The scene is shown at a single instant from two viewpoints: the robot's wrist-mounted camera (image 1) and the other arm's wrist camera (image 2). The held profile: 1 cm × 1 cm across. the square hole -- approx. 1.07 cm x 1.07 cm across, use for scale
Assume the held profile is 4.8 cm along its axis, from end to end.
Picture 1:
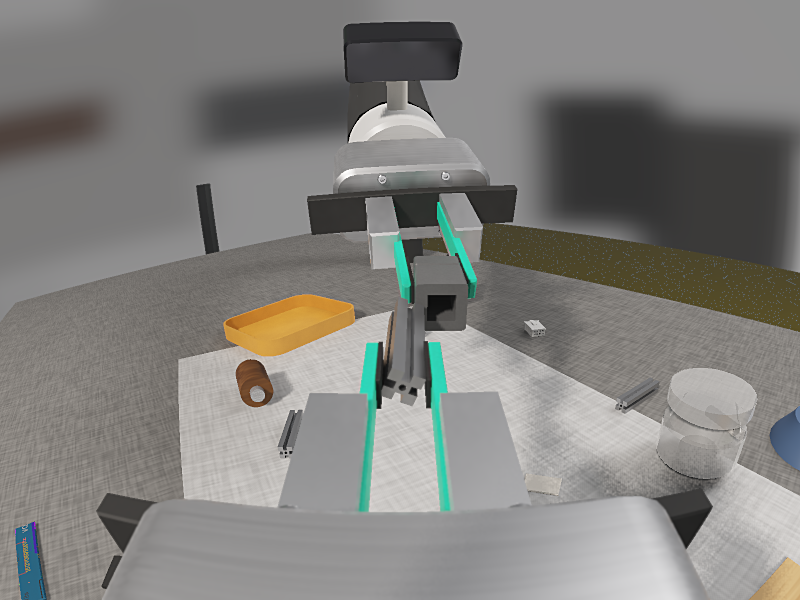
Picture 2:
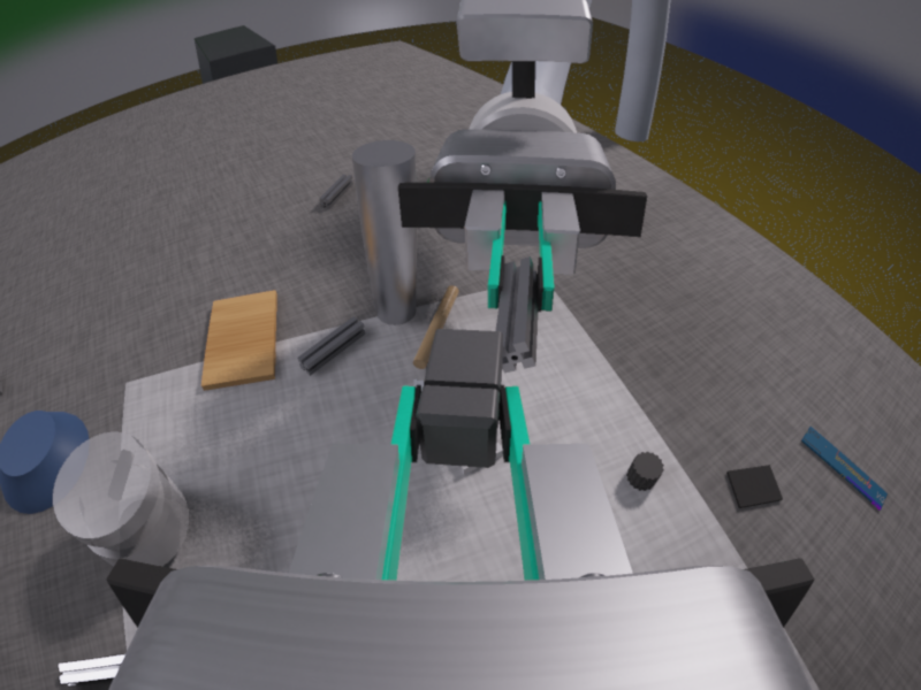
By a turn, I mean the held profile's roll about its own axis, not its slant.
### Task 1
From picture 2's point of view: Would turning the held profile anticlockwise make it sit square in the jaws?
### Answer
no

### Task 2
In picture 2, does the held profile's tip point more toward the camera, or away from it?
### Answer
toward

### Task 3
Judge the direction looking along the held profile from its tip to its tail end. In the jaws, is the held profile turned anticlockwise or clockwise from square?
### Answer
anticlockwise

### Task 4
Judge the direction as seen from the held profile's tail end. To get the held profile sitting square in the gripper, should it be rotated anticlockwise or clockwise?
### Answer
anticlockwise

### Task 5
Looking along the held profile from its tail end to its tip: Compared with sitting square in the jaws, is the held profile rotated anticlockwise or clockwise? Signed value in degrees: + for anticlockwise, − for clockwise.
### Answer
-22
